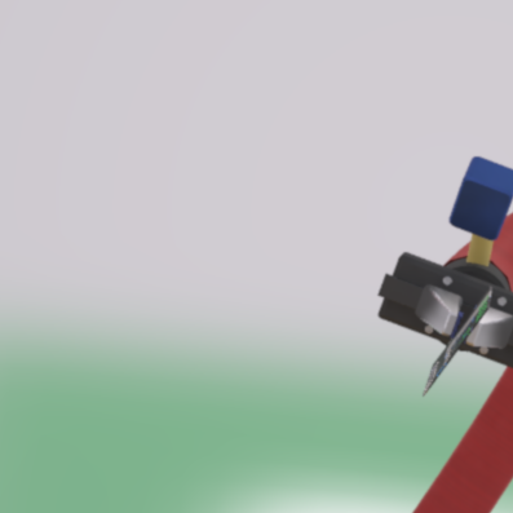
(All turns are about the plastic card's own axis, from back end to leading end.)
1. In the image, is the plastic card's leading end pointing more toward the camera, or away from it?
toward
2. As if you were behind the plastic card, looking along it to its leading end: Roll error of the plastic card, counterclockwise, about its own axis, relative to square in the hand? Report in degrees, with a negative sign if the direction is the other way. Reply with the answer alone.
16
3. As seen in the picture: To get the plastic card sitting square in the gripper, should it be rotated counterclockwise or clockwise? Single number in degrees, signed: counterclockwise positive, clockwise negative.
16
